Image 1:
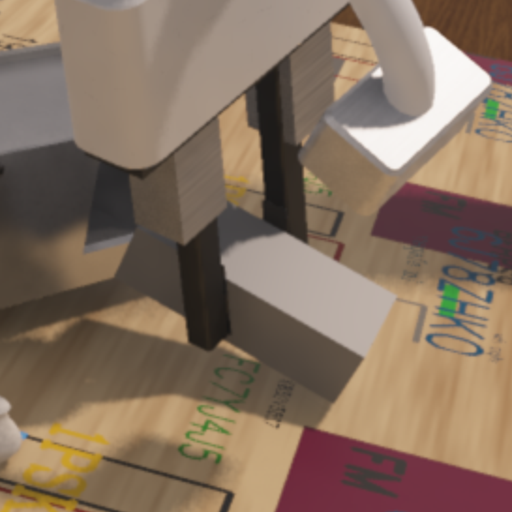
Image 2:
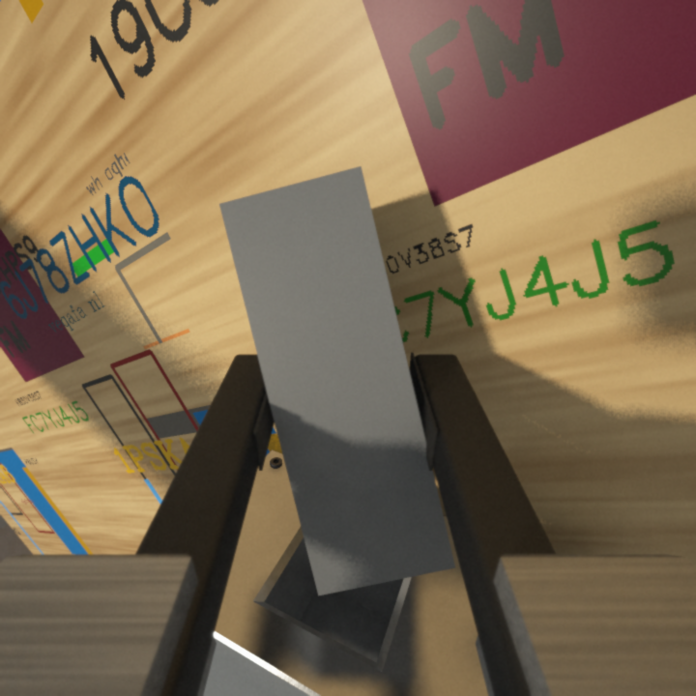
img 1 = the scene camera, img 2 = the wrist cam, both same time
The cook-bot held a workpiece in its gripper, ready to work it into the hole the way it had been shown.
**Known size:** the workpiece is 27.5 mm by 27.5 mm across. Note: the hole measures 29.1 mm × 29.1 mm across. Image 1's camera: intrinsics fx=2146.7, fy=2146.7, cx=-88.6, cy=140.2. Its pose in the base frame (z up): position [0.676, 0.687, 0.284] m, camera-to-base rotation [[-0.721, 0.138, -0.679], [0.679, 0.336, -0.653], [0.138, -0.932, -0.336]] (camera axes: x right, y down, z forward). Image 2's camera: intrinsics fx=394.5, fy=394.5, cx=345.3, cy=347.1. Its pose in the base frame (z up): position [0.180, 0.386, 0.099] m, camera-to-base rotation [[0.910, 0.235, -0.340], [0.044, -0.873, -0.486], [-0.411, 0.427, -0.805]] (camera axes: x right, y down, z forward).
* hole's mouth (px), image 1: [124, 199]
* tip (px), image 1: [143, 223]
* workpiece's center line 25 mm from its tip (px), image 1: [213, 263]
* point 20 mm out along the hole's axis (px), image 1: [171, 221]
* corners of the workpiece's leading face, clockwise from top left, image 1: [173, 170], [150, 220], [113, 276], [136, 227]
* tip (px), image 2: [382, 543]
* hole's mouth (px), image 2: [343, 570]
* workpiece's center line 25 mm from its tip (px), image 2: [357, 439]
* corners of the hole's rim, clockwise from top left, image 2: [319, 506], [413, 546], [377, 658], [263, 597]
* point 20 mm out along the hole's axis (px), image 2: [347, 518]
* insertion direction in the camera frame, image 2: [-0.04, 0.87, 0.49]
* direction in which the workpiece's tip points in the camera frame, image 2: [0.24, 0.97, 0.05]
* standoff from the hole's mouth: 16.1 mm
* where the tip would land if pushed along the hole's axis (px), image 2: [377, 583]
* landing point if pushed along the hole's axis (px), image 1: [106, 205]
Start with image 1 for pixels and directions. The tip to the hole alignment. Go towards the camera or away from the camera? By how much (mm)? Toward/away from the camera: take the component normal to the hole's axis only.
7.9 mm away
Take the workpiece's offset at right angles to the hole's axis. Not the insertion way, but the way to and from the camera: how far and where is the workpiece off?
7.9 mm too close to the camera
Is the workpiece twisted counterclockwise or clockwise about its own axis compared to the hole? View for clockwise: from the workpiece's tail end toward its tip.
counterclockwise
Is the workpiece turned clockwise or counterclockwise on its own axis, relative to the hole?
counterclockwise
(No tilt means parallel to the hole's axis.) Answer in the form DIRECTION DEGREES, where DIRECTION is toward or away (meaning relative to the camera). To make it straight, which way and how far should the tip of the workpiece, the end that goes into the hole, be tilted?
away 30.4
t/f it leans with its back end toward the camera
false
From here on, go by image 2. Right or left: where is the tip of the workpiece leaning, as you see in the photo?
right
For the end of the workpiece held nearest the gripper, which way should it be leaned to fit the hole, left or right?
right
